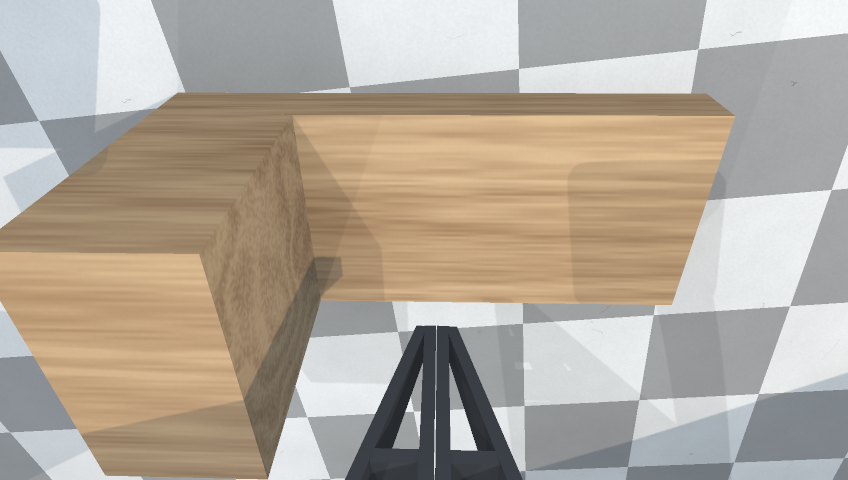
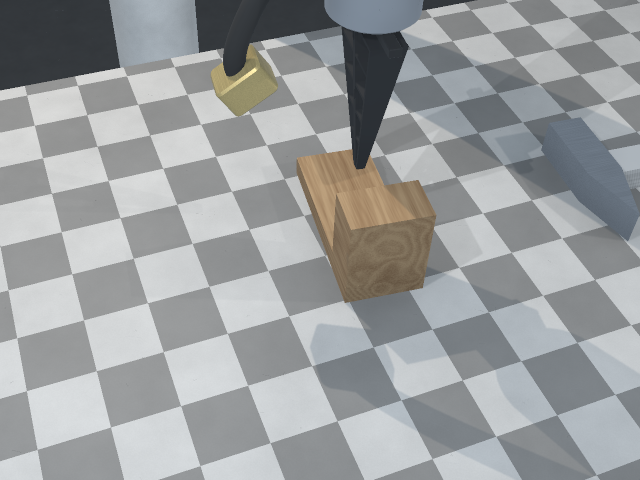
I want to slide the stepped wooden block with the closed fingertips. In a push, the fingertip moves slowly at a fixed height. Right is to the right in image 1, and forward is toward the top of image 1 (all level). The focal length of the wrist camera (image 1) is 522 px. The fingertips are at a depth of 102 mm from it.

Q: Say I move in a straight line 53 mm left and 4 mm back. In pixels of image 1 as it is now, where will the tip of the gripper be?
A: (174, 345)

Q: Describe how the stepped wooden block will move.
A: It slides along with almost no turn.

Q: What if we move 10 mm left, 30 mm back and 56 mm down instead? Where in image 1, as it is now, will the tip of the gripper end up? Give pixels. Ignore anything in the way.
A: (406, 280)

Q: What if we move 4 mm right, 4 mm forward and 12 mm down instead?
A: (455, 285)
